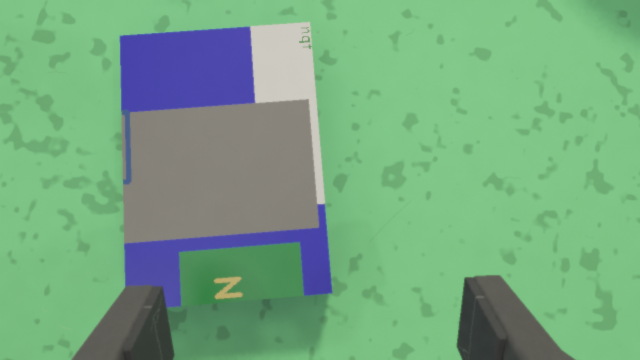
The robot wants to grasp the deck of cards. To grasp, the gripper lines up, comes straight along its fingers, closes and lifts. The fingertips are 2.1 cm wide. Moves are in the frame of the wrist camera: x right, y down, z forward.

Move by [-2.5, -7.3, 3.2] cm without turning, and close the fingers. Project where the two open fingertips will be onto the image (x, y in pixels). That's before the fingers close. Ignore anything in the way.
[121, 55] and [348, 50]

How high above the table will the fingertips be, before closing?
2.4 cm

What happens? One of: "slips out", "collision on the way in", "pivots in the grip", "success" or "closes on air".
closes on air
